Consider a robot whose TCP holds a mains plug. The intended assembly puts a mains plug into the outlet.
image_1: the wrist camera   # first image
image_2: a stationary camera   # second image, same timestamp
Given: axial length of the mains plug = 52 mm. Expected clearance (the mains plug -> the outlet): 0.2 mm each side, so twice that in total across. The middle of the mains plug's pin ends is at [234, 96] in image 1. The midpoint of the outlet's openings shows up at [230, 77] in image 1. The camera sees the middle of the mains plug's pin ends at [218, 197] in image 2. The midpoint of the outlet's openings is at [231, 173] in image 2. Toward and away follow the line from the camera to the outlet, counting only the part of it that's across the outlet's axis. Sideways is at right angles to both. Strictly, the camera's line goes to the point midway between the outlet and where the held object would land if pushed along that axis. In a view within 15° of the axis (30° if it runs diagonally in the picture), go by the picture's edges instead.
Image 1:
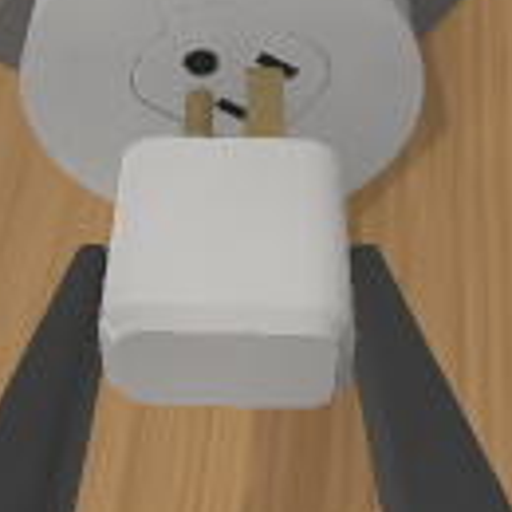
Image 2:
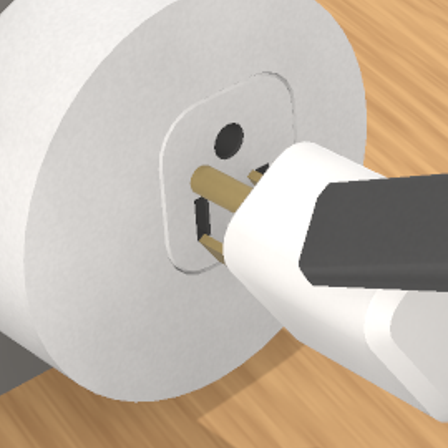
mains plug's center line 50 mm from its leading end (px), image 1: [226, 356]
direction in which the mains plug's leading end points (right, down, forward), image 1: [0.03, -0.63, 0.77]
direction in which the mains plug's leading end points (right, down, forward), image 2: [-0.67, -0.30, 0.68]
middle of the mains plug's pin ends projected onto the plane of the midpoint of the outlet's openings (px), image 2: [216, 197]
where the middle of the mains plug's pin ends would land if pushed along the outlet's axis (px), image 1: [234, 94]
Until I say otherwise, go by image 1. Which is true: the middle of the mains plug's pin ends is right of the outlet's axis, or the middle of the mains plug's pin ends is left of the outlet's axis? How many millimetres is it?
right, 1 mm
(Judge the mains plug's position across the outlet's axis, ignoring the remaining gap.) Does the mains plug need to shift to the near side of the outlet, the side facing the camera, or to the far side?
near
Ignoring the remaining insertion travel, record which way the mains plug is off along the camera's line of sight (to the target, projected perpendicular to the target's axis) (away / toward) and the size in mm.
Away, 4 mm
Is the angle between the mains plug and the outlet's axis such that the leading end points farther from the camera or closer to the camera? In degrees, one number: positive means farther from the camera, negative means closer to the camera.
+0.4
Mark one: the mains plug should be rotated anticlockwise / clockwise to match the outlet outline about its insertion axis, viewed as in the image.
clockwise
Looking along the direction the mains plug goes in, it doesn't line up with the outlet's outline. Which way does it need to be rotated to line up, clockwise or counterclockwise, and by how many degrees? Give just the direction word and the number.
clockwise 33.0
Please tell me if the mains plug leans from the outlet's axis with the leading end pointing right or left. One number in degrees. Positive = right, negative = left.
+1.2
